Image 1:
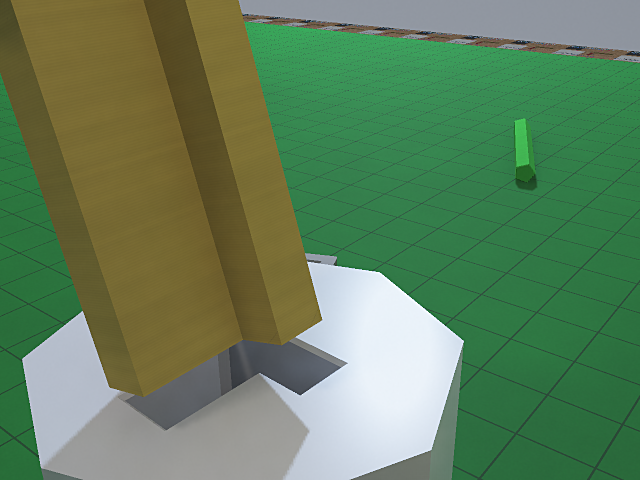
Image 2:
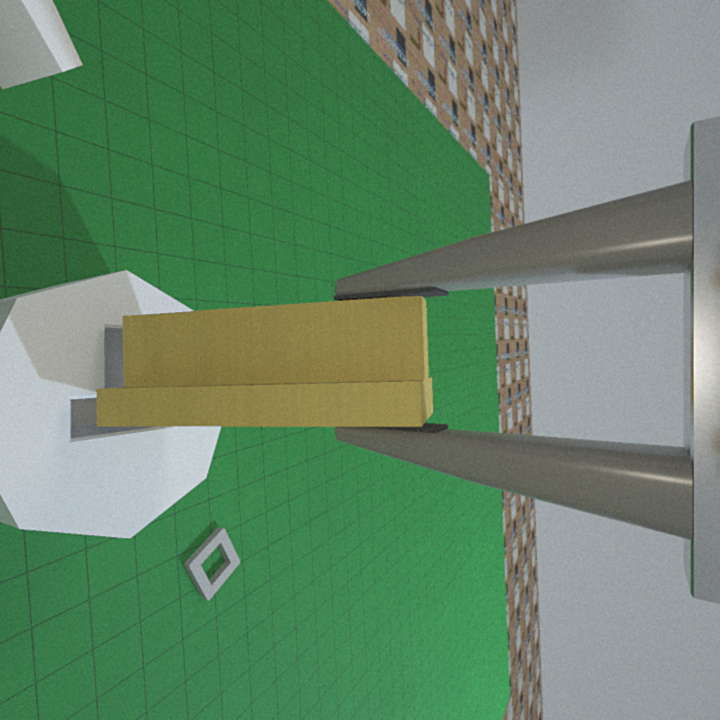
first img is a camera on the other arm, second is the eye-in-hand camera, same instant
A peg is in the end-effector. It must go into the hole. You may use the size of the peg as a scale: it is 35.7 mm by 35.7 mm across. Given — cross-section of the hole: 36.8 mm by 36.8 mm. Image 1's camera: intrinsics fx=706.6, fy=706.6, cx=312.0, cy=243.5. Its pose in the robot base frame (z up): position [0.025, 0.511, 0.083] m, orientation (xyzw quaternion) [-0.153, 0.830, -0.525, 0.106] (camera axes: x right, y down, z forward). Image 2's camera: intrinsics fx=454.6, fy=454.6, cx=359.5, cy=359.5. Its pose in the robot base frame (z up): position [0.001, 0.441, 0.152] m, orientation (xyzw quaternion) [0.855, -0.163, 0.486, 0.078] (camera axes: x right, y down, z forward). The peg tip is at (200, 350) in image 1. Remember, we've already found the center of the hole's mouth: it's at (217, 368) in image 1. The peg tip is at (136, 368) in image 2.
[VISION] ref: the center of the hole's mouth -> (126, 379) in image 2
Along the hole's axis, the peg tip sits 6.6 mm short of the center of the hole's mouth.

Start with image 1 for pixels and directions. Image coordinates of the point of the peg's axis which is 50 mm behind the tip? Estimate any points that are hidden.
(125, 104)

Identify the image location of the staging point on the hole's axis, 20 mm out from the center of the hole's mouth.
(210, 284)

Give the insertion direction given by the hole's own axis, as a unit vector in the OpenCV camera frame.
[0.02, 0.90, 0.43]

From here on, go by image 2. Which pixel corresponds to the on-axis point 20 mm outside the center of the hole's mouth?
(161, 379)

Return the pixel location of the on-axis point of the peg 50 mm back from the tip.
(268, 363)

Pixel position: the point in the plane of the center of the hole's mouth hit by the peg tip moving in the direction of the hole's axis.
(125, 368)

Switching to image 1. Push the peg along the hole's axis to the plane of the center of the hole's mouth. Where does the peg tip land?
(203, 377)

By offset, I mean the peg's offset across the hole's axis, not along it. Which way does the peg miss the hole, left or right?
left

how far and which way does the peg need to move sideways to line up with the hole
3.0 mm right

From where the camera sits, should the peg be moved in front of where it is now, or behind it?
behind

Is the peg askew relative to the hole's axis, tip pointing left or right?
Right

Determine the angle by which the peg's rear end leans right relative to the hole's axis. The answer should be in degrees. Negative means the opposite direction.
-11

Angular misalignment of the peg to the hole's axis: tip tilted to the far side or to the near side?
Near side

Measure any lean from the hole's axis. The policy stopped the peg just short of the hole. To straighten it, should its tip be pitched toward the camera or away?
Its tip should be pitched away from the camera.
